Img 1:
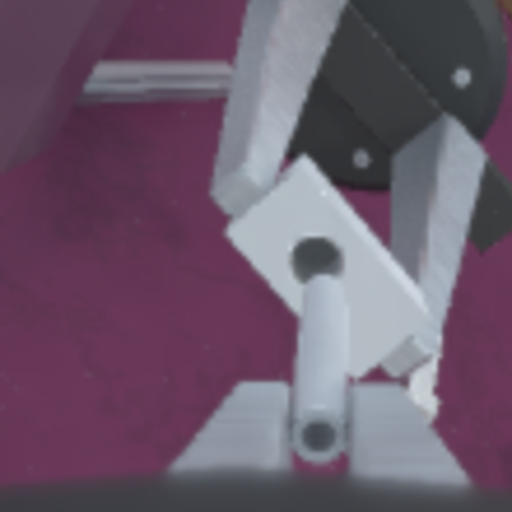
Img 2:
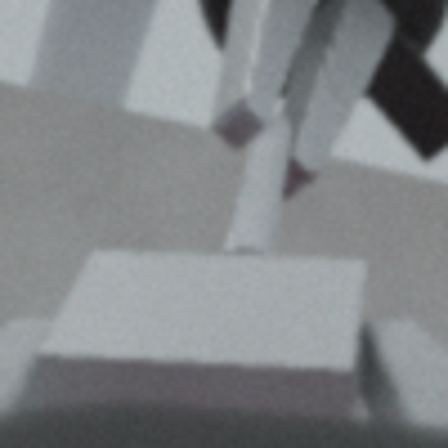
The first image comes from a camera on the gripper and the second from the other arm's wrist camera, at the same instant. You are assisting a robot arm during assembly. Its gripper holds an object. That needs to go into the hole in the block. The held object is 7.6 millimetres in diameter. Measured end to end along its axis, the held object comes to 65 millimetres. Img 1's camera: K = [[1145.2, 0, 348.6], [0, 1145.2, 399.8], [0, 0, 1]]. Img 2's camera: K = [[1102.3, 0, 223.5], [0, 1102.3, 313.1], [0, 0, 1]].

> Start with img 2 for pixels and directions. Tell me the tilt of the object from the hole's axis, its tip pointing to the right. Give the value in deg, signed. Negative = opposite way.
2
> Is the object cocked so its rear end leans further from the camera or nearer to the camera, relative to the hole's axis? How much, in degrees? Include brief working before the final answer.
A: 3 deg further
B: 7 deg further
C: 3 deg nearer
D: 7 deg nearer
Tip at [245, 268]
50 mm back along its center line: [268, 157]
If it were straight, that would be at [281, 146]
The difference has a component of 13.7 px further from the camera
At about 4.72 px/mm, that's 13.7 / 4.72 = 2.9 mm
Its rear end leans asin(2.9 / 50) = 3° that way, so its tip points nearer to the camera
Answer: A
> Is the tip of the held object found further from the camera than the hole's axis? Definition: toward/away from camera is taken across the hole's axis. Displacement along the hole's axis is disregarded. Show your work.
Tip at [245, 268], hole at [255, 316]
Gap along the axis ≈ 15.4 mm
Pushed straight in, it lands at [231, 319]
Its miss has a component of 9.2 px further from the camera
Scale that way ≈ 5.82 px/mm
Offset = 9.2 / 5.82 = 1.6 mm
Answer: yes
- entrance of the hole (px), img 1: [315, 262]
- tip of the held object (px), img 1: [324, 295]
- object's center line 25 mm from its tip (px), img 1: [322, 338]
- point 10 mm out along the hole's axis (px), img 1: [314, 272]
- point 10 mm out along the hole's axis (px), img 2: [264, 282]
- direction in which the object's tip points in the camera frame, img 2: [-0.11, 0.47, -0.87]
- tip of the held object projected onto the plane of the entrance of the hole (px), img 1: [324, 278]
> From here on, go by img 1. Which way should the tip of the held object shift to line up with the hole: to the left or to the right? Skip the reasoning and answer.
left
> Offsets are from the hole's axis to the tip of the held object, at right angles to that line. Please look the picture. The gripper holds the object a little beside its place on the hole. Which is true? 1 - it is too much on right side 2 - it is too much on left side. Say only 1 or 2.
1
